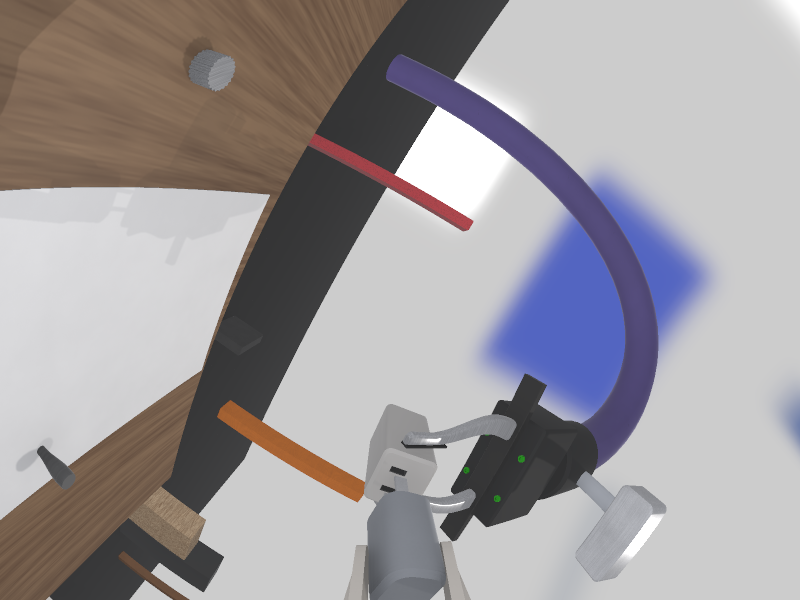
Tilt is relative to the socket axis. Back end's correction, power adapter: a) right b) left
b
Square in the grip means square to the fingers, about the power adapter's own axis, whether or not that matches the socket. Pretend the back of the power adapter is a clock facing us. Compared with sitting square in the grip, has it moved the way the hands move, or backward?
It has moved the way the hands move, 27°.
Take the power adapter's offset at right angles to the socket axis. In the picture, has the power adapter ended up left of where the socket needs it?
No
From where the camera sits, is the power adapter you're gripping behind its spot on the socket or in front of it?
Behind
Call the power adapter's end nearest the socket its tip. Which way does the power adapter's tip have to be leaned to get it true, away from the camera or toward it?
Away
